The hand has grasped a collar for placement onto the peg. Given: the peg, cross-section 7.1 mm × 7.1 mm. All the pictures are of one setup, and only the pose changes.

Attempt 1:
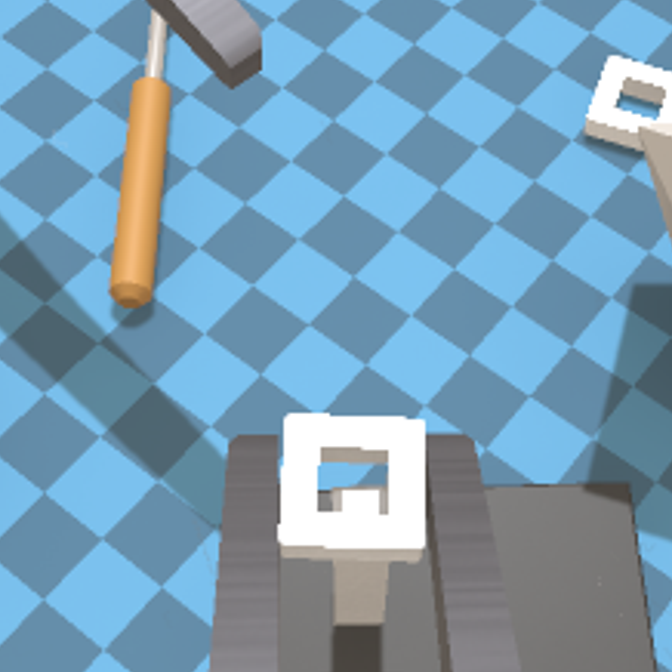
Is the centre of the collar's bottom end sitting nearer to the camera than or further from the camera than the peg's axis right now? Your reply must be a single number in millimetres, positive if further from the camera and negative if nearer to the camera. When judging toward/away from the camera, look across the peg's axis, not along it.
1.5

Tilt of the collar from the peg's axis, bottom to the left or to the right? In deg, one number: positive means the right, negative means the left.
-2

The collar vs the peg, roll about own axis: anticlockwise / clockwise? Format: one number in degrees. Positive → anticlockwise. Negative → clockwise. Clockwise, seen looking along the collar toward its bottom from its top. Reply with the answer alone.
-3

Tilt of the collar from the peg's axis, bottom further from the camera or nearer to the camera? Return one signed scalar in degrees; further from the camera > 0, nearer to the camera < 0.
0

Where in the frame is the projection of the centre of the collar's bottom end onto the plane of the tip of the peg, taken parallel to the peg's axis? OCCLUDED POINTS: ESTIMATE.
[352, 496]

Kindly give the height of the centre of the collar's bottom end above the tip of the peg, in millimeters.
0.5

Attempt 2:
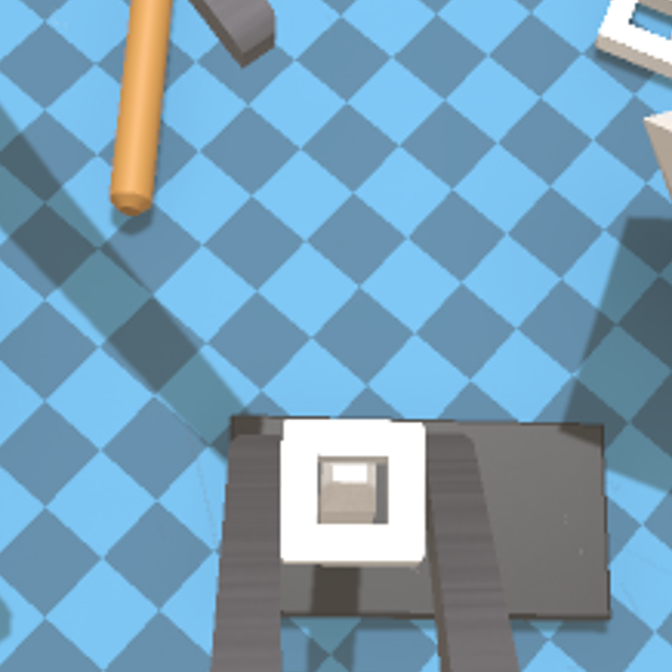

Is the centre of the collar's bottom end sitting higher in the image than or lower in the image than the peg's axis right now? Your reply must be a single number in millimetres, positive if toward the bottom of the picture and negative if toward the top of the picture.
3.5

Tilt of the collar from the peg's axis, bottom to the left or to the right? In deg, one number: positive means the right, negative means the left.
2

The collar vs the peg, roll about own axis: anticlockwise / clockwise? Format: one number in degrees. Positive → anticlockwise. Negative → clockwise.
0

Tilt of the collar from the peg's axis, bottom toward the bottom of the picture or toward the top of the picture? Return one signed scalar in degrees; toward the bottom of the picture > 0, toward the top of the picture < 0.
0

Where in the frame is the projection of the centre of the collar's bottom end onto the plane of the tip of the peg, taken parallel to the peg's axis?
[349, 509]

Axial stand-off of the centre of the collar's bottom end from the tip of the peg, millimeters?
Hard to tell when looking along the axis: roughly 0 to 15 mm. A side view would settle it.

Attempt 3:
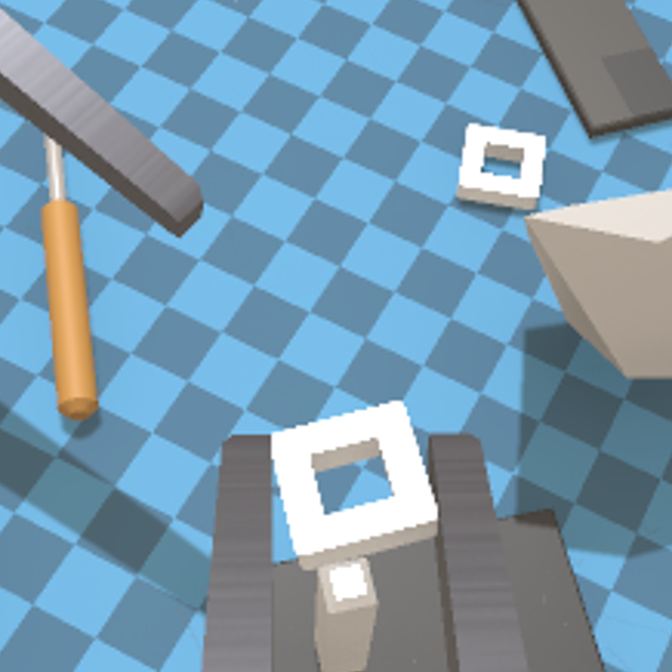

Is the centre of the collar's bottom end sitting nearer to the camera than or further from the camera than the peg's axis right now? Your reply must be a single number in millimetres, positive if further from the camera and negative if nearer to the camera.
2.0

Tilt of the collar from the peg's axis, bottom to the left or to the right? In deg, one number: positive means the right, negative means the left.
9

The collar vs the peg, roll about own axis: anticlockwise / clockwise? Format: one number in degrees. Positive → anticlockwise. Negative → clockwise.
1

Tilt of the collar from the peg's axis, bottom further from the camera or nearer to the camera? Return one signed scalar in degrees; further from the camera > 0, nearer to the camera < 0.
-4

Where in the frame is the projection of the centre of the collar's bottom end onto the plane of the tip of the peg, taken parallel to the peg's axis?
[347, 568]

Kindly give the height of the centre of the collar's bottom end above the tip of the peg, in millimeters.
26.2

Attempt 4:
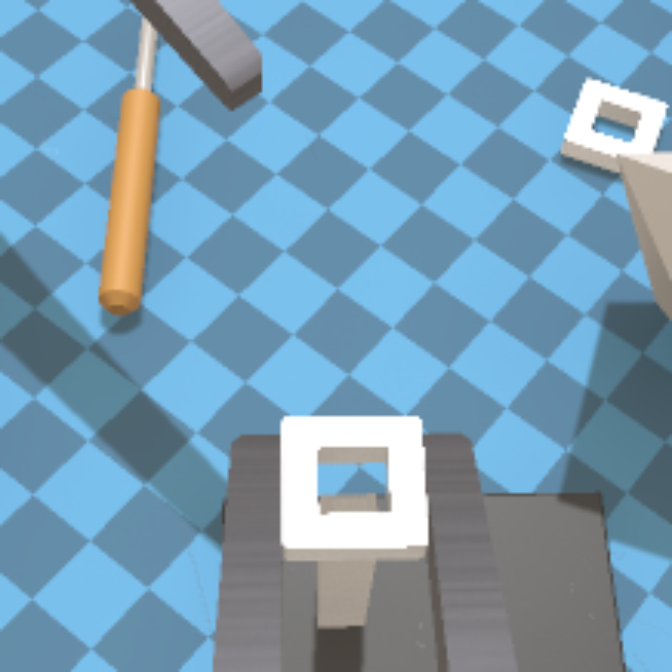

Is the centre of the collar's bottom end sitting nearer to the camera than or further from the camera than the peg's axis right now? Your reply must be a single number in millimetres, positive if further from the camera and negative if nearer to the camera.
0.0

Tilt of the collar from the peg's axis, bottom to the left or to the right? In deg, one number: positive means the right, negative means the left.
0

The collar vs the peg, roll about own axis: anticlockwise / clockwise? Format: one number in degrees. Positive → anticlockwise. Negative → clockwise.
0

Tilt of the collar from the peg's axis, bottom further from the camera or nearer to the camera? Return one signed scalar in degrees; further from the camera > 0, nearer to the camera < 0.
0

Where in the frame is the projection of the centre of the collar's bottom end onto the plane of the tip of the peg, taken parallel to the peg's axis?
[350, 515]

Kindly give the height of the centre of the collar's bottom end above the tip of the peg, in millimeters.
6.6

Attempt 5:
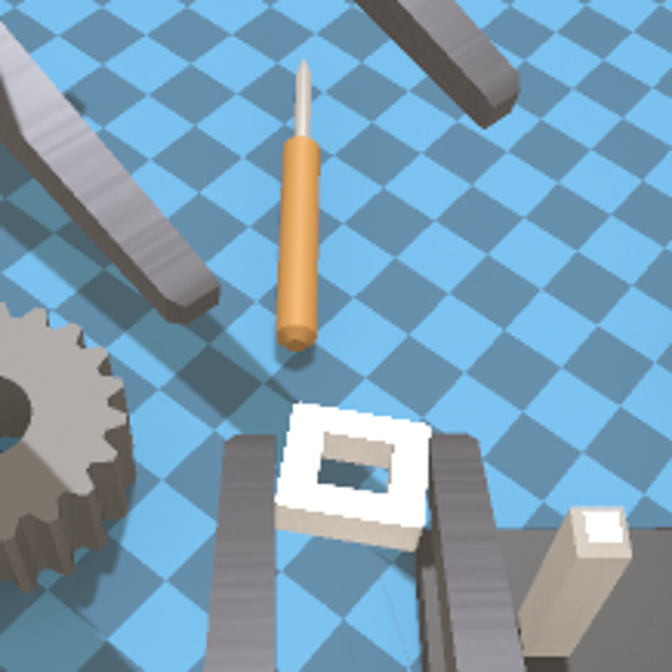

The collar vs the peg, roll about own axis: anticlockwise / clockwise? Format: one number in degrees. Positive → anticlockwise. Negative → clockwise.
-9

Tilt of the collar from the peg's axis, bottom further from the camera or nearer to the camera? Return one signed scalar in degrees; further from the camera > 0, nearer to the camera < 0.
-14

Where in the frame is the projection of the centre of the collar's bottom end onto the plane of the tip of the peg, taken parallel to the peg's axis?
[348, 508]

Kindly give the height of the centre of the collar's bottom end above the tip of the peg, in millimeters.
5.1

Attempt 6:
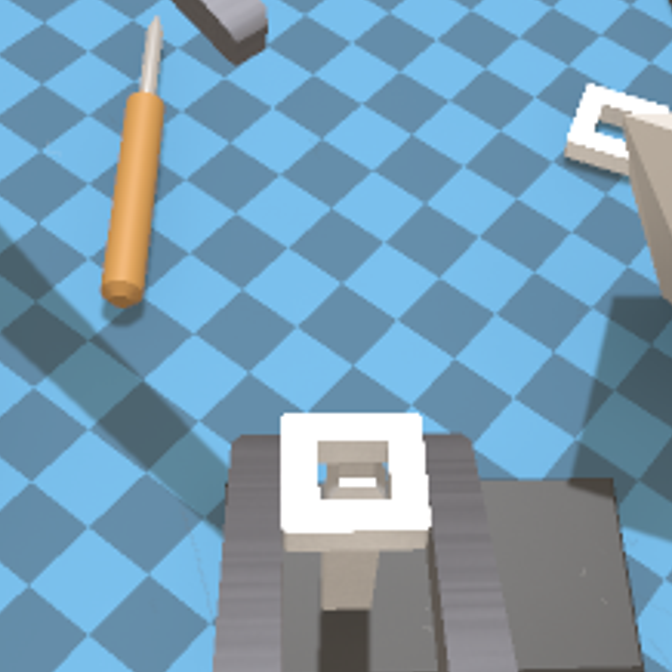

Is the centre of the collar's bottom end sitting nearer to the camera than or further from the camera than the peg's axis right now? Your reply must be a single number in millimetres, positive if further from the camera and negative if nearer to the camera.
-3.5

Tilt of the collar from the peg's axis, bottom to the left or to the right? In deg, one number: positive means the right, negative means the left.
1

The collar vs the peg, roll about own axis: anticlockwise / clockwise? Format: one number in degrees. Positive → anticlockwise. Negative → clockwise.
0

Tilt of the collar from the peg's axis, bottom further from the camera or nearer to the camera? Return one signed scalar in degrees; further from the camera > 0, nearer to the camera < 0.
-6

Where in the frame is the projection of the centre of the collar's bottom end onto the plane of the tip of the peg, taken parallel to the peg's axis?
[352, 495]

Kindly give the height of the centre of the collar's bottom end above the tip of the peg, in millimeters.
1.1

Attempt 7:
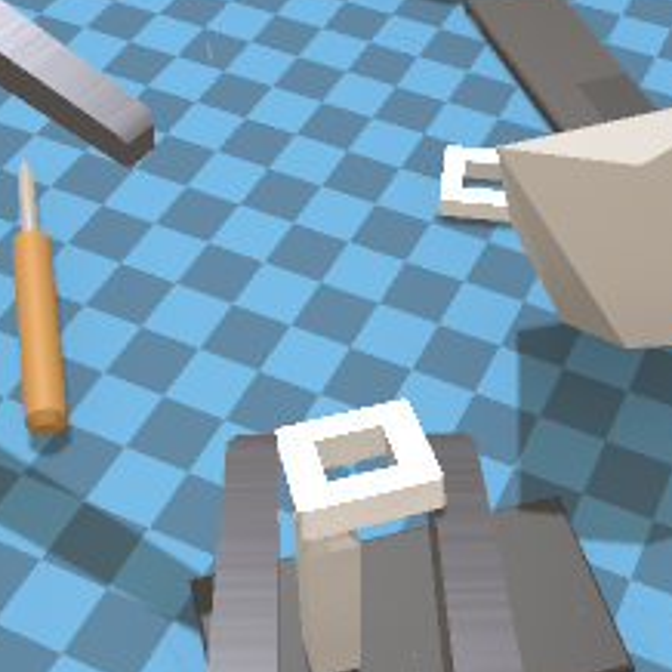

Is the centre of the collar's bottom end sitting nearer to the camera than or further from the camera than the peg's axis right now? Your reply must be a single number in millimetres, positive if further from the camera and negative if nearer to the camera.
-0.3

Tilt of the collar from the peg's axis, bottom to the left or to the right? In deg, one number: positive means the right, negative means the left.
7

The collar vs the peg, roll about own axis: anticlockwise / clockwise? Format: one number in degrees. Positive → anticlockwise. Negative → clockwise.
-1

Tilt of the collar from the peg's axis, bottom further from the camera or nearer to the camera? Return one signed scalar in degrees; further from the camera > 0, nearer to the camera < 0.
-17

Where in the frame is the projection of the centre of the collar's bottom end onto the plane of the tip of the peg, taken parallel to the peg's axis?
[360, 523]

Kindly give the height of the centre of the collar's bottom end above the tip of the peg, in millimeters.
9.1

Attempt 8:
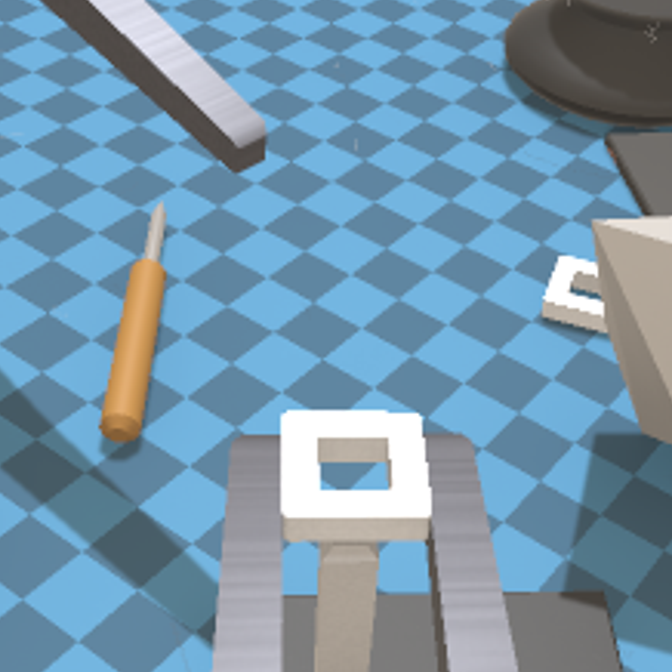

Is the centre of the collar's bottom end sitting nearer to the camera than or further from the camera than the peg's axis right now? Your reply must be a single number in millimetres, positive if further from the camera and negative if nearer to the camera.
0.1

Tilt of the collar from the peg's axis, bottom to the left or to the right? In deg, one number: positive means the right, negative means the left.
0

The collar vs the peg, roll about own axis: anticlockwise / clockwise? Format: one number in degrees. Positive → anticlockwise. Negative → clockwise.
0

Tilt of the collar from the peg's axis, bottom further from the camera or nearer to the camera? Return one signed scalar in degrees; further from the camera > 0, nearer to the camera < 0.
0

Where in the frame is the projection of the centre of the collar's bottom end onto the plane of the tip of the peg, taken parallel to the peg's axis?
[349, 531]

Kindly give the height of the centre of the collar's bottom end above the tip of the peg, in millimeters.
8.1
